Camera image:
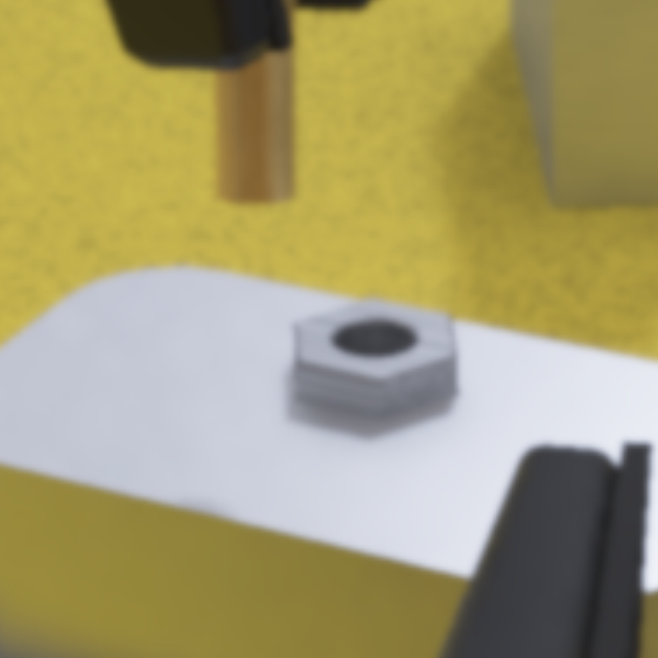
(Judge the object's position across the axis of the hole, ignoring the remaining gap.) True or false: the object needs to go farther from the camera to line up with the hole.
True
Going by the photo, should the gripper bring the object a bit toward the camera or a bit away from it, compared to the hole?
A bit away from the camera, 4 mm.
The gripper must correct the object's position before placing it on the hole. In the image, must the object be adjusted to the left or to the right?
To the right
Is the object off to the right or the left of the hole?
It's off to the left.
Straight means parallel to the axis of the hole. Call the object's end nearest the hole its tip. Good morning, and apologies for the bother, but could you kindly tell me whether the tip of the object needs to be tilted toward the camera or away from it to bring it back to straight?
Away
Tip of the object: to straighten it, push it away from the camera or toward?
Away
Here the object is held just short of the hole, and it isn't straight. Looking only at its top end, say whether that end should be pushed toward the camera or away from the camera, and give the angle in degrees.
Toward the camera, 9°
